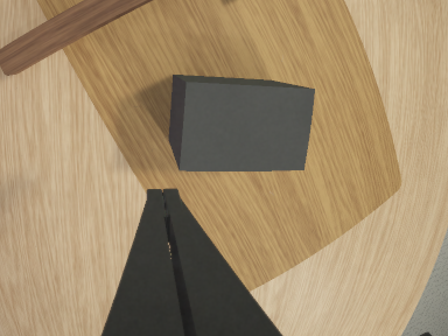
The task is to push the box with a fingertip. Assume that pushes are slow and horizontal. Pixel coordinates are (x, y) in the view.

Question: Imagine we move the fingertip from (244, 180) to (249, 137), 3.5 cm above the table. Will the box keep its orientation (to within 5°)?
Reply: No.
